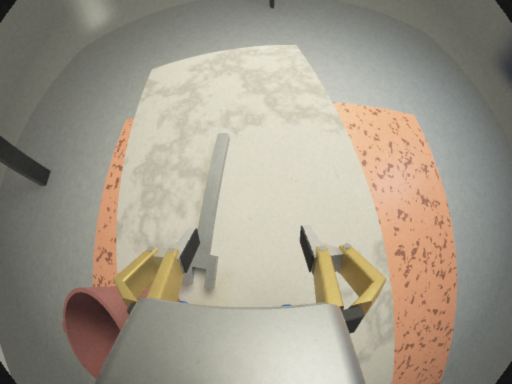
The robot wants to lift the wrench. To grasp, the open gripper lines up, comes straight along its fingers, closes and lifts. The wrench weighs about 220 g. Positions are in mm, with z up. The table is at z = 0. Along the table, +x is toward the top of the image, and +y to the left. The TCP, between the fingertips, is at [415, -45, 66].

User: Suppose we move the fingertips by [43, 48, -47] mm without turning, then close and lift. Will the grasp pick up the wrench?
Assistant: No.
